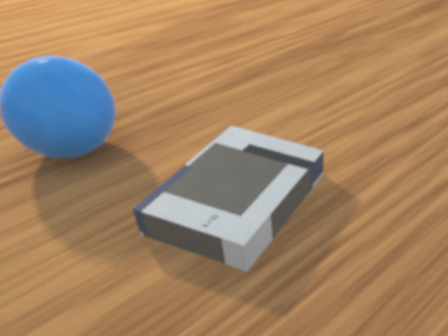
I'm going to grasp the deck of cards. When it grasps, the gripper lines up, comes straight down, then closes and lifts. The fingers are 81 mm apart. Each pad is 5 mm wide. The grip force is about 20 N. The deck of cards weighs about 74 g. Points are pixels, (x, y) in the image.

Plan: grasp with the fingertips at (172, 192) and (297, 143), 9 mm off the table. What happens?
A finger hits the deck of cards on the way in.
